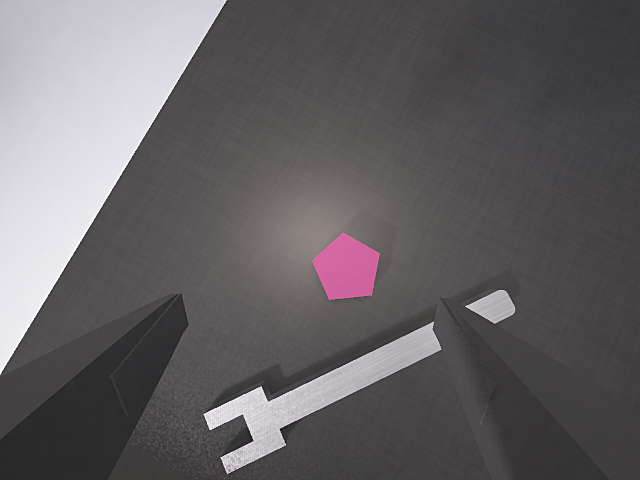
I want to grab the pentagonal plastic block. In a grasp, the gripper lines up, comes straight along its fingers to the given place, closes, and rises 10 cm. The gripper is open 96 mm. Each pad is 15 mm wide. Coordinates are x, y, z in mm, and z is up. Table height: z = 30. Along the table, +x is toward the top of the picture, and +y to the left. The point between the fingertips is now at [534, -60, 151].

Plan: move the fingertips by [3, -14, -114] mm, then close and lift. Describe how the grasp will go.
It's held firmly, and lifts cleanly.

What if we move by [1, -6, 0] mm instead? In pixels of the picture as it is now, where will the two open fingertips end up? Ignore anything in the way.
[200, 307] and [451, 312]

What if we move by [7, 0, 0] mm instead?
[186, 291] and [434, 295]

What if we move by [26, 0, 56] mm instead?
[53, 212] and [543, 217]

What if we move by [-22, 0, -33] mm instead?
[216, 345] and [411, 349]

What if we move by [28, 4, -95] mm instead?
[246, 253] and [377, 254]

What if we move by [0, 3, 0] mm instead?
[178, 310] and [428, 314]

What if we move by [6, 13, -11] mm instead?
[168, 291] and [393, 294]
